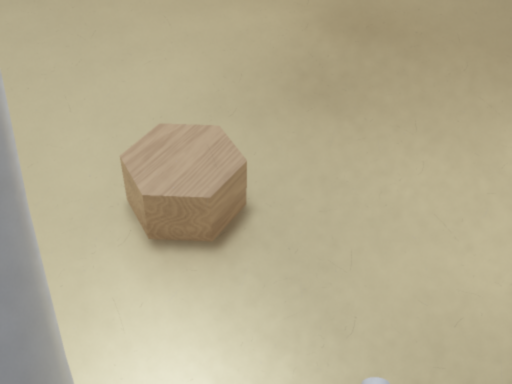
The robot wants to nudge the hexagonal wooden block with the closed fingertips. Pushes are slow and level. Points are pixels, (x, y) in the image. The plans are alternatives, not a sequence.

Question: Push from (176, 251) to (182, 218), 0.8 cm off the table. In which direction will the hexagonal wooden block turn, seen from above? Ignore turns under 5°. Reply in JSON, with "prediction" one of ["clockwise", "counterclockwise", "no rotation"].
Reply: {"prediction": "no rotation"}

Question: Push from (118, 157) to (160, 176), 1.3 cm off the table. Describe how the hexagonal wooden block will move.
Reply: It slides along with almost no turn.

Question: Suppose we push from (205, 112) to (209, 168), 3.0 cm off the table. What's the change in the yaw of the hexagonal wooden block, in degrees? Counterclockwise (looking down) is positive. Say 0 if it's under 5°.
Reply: -30

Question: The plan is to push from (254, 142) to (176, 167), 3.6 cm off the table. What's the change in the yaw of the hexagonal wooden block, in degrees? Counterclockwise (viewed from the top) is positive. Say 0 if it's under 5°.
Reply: 0

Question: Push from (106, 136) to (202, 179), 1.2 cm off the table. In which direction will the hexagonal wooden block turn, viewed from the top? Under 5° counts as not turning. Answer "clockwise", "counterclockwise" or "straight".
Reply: clockwise

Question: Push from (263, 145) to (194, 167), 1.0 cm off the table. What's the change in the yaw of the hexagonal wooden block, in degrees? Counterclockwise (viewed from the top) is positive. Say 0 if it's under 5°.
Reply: 20

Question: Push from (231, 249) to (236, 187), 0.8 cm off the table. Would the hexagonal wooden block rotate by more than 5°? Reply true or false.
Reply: true

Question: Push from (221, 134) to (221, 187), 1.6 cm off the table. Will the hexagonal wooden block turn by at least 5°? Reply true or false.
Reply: true

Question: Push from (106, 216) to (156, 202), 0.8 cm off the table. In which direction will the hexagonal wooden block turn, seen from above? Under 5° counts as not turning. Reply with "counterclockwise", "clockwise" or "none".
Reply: none

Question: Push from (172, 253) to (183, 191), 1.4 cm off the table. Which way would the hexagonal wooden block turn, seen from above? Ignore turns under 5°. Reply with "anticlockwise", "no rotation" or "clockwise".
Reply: no rotation
